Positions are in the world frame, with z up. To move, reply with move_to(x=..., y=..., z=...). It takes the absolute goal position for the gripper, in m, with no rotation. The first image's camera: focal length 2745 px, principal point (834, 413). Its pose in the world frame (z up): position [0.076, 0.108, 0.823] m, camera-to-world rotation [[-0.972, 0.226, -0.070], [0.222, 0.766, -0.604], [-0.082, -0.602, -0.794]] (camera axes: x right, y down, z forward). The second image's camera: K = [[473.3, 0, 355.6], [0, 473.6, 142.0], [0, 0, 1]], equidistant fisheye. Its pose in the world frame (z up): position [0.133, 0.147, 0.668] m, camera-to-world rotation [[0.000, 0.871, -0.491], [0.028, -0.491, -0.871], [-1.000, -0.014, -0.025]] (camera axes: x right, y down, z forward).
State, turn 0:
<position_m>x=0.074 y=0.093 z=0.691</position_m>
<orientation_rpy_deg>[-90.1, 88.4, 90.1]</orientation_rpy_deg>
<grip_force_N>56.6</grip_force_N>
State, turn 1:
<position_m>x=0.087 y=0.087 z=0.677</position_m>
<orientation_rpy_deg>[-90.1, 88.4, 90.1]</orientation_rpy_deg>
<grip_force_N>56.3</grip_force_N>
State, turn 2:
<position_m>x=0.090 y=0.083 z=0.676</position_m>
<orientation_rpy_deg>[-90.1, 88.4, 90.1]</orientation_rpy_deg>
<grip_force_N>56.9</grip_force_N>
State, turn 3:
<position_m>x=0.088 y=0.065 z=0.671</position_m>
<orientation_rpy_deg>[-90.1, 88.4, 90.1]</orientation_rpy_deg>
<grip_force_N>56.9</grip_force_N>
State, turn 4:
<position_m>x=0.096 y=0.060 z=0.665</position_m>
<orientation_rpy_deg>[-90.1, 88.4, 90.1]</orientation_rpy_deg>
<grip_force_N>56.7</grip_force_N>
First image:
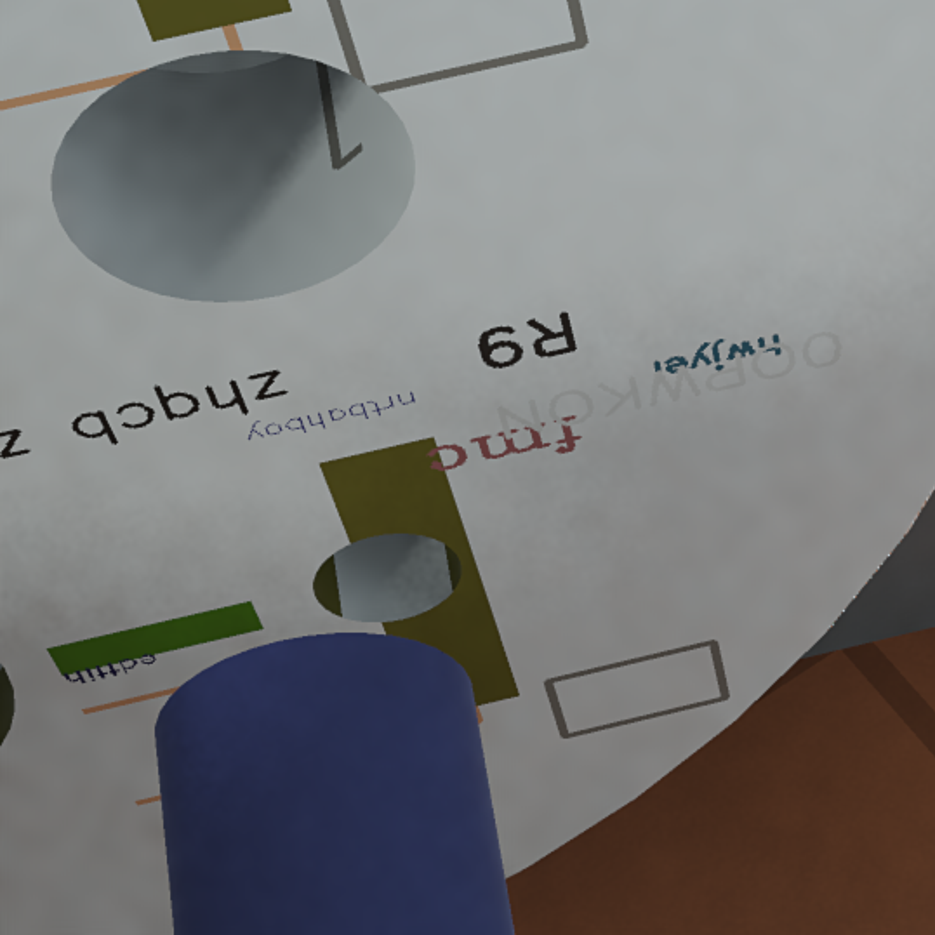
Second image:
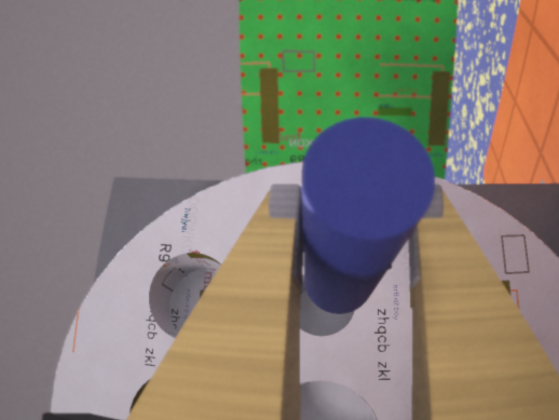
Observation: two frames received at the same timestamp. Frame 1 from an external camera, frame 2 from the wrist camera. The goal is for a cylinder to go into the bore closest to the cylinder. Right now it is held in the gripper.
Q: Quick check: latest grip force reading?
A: 56.7 N
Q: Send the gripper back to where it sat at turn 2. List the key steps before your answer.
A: Now at x=0.096 y=0.060 z=0.665
Move by x=-0.006 y=0.023 z=0.011
x: 0.096 - 0.006 = 0.090
y: 0.060 + 0.023 = 0.083
z: 0.665 + 0.011 = 0.676
Answer: move_to(x=0.090, y=0.083, z=0.676)
